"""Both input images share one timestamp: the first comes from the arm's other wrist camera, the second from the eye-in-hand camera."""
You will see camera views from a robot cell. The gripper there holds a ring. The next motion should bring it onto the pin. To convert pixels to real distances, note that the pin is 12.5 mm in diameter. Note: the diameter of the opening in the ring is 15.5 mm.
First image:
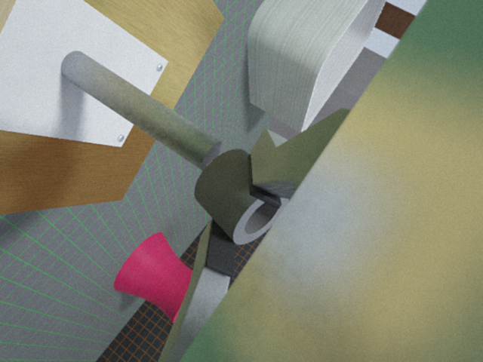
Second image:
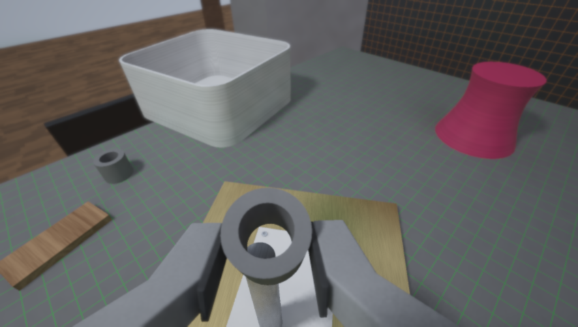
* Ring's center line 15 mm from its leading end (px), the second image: (267,235)

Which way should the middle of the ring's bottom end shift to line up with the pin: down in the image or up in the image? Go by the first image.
Up
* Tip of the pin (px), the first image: (211,156)
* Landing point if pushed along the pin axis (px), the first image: (206,166)
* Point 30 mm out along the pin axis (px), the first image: (282,202)
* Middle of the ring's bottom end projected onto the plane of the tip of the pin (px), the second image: (270,256)

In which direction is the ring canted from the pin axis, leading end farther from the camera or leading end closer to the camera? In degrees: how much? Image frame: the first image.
18° farther
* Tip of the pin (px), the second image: (258,257)
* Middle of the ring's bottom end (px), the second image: (269,245)

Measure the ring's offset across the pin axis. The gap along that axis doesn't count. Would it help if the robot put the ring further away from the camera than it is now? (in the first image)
No

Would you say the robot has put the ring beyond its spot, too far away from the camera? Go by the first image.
Yes
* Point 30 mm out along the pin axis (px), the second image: (248,204)
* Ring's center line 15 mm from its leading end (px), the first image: (249,203)
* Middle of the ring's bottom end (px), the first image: (222,177)

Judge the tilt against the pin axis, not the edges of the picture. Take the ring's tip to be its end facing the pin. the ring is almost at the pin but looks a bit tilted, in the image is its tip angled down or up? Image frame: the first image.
its tip is angled up.

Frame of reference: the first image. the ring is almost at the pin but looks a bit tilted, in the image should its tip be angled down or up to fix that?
its tip should be angled down.
